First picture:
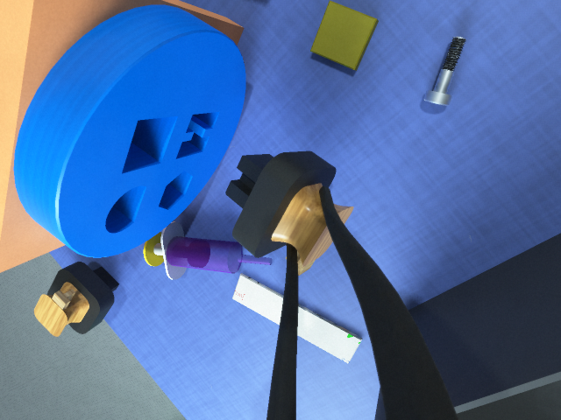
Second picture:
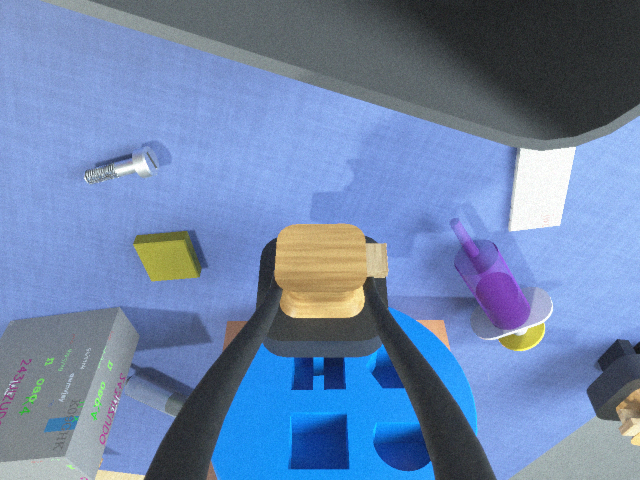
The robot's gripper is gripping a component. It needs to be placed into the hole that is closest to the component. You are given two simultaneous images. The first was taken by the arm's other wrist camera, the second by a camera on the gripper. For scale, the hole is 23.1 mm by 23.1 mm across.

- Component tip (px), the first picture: (246, 172)
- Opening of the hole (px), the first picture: (198, 134)
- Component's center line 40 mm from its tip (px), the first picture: (312, 223)
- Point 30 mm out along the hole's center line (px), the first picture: (249, 168)
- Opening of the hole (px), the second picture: (318, 366)
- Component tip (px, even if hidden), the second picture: (323, 324)
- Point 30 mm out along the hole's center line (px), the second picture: (318, 323)
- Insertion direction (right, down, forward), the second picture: [0.00, 0.73, 0.68]
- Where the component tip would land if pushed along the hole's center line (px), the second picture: (323, 366)
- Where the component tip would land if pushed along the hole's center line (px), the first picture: (196, 138)
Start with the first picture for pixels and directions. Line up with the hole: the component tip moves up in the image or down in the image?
Up
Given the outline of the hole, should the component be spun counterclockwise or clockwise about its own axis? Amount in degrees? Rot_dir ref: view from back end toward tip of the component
Counterclockwise, 1°
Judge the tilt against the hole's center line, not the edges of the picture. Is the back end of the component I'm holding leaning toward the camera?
Yes.
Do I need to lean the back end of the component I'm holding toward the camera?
No.
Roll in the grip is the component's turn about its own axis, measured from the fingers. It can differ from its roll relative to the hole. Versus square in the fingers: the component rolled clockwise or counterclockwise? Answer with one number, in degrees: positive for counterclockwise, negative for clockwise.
0
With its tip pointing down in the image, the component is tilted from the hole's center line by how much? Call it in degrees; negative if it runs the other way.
-4
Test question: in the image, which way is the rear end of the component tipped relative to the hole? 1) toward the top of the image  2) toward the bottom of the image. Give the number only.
2
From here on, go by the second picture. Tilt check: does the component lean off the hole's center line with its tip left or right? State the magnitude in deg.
Right, 1°
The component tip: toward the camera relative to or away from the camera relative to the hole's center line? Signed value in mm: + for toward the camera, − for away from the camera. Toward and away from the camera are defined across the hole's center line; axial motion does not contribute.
0.3
